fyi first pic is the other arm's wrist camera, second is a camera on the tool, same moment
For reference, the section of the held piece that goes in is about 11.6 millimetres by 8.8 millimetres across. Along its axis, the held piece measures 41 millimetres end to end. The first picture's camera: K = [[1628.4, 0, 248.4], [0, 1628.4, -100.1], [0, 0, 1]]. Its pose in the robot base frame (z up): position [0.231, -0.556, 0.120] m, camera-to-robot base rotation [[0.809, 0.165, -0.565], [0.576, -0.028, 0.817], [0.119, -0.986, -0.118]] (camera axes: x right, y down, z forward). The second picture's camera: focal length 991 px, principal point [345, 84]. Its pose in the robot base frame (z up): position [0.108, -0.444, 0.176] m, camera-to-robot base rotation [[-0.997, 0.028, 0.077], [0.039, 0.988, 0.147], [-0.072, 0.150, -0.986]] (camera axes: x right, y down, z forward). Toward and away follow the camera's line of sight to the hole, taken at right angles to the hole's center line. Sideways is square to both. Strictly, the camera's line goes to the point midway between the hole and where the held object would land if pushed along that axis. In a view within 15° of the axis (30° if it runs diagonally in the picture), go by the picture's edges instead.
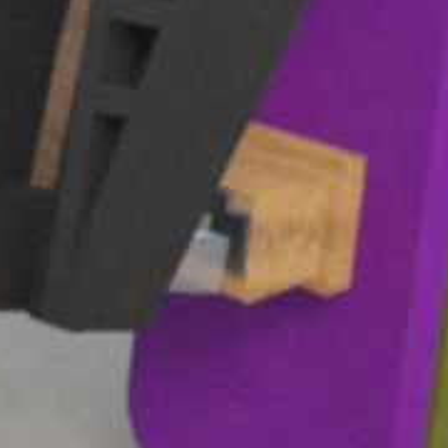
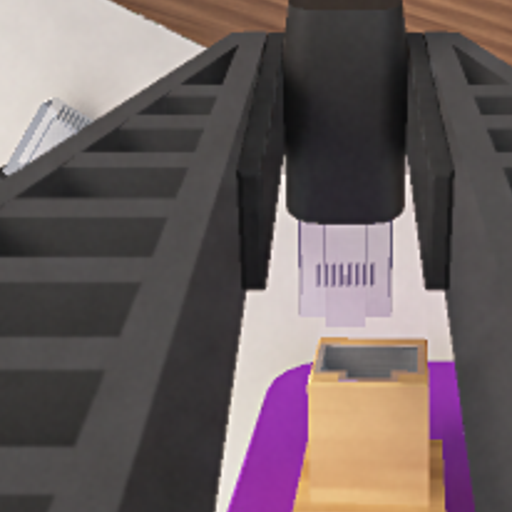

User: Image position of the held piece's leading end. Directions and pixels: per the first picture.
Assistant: [188, 254]
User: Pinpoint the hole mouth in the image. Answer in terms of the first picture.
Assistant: [205, 232]
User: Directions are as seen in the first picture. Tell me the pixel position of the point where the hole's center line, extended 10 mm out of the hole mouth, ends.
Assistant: [155, 247]
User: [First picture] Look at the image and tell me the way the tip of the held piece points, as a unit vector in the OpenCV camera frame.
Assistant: [0.58, 0.20, 0.79]
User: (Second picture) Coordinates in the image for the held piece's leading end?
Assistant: [345, 303]
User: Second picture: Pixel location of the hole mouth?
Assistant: [370, 359]
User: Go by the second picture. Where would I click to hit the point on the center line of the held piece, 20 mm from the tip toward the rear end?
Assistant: [345, 164]
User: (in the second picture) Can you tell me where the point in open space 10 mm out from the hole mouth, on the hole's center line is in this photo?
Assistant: [369, 285]
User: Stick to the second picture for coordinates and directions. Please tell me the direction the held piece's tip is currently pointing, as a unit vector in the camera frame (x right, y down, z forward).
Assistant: [0.00, 0.93, 0.37]
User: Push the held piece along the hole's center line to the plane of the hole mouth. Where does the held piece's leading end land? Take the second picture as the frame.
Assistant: [346, 357]
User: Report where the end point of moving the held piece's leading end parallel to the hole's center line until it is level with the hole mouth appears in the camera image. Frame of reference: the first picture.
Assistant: [224, 242]
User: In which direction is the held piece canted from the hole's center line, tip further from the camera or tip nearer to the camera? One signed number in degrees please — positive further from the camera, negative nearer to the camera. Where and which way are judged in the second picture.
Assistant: 13
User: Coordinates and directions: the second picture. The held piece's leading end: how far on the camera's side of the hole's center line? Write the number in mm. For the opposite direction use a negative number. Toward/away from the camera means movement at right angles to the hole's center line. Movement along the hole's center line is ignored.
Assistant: -1
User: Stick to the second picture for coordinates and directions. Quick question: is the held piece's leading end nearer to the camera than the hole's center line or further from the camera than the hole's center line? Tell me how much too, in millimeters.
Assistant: 1 mm further
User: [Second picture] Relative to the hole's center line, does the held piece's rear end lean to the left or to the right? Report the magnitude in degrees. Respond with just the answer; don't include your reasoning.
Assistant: 1° right
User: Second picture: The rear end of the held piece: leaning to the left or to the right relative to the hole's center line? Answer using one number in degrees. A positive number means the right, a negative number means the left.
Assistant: 1
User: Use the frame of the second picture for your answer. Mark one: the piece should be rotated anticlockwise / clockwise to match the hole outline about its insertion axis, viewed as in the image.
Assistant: clockwise
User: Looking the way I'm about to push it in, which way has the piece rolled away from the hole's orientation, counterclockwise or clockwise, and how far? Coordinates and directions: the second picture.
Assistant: Counterclockwise, 4°.
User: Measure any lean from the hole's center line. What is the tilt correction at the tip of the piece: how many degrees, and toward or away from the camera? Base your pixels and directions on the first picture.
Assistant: 5° toward the camera
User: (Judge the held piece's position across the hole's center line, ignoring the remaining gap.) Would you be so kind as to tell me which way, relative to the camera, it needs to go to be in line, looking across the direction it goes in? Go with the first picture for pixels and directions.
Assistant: Away from the camera
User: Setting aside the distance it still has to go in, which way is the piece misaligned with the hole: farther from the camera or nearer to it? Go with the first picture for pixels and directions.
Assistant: Nearer
